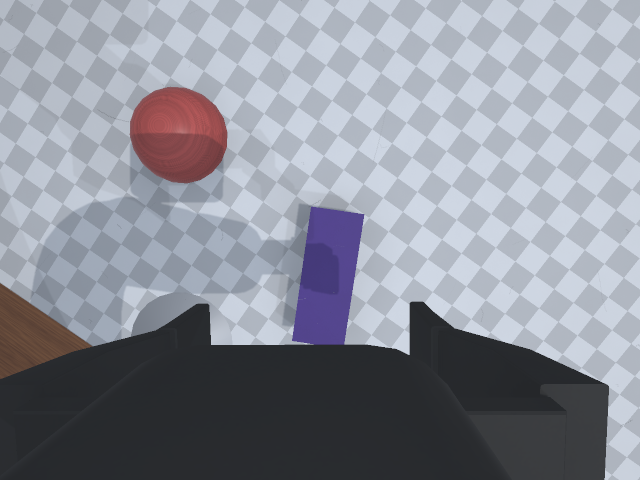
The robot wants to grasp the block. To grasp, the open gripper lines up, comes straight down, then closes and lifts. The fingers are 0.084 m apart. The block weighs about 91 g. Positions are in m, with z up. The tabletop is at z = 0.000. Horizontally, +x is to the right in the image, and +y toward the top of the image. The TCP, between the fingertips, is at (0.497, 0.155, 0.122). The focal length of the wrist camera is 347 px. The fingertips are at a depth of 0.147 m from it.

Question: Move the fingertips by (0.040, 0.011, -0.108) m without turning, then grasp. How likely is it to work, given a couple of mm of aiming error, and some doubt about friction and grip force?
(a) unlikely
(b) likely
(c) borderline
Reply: a

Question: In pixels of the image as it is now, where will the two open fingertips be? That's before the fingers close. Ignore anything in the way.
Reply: (316, 268) and (432, 266)
